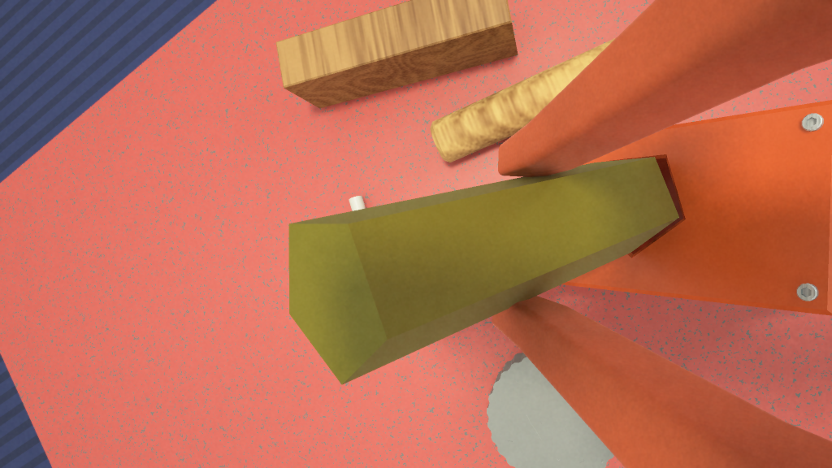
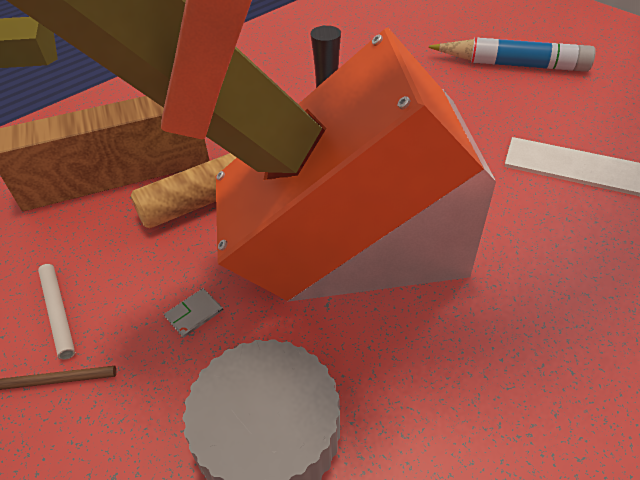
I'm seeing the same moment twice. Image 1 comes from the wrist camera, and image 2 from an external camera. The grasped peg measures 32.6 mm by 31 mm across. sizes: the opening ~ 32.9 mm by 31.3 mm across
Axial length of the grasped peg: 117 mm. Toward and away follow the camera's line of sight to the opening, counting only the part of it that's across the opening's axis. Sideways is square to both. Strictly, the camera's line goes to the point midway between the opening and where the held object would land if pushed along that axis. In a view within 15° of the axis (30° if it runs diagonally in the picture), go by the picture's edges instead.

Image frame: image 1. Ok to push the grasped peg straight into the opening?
No. Tilt the grasped peg's rear end 11 deg up in the image and 8 deg away from the camera, pivoting on its leading end. Then guide it straight in.
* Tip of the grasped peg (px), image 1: (626, 201)
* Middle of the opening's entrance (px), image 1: (633, 202)
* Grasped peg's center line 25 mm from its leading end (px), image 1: (587, 214)
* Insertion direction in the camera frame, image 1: [0.82, 0.03, 0.58]
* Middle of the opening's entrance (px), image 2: (292, 146)
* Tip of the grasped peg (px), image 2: (286, 141)
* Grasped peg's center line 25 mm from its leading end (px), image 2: (246, 109)
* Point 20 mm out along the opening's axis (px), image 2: (256, 118)
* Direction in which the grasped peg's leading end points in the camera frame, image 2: [0.53, 0.32, 0.79]
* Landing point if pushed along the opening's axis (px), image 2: (292, 146)
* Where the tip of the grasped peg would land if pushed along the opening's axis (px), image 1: (633, 202)
